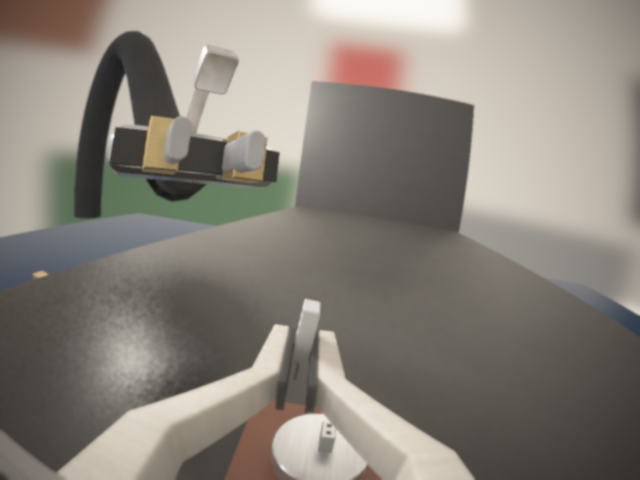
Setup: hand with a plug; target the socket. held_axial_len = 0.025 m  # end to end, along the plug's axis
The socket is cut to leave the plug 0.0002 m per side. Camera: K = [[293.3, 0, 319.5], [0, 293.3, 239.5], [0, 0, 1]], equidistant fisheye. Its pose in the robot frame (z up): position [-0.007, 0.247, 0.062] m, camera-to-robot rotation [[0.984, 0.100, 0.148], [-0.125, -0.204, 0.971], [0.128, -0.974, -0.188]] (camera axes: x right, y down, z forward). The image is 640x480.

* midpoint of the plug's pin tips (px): (294, 375)
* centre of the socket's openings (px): (329, 429)
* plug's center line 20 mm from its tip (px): (308, 320)
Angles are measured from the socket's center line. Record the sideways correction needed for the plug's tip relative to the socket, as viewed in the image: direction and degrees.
Right, 6°
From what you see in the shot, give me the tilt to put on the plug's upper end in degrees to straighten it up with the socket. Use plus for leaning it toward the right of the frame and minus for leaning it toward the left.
-6°
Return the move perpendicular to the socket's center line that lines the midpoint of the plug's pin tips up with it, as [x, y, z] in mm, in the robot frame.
[13.4, -3.2, 0.0]
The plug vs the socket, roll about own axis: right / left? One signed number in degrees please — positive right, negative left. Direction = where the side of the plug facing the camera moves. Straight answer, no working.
3
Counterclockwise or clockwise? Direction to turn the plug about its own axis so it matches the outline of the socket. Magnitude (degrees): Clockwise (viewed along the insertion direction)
clockwise, 3 degrees
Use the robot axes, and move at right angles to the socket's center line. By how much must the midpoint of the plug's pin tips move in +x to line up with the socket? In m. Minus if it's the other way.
0.0134
